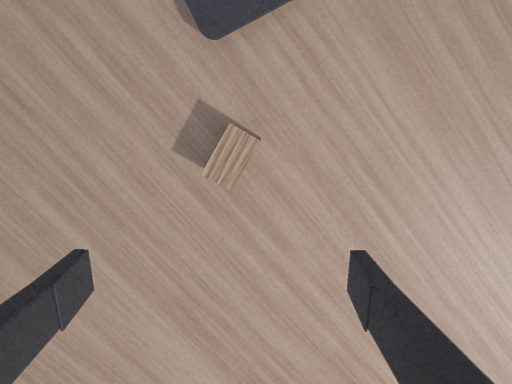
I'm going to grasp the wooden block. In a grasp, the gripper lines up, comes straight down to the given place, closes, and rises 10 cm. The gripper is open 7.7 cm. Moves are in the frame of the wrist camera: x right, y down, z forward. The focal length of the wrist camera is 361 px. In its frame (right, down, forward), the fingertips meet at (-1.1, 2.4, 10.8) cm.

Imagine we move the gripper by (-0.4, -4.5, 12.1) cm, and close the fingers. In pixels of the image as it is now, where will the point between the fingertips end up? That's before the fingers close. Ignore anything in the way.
(232, 158)

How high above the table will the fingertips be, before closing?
0.9 cm

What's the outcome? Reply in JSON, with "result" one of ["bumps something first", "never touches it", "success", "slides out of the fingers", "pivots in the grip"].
{"result": "success"}

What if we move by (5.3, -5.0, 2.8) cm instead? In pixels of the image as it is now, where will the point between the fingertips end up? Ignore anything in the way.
(368, 120)
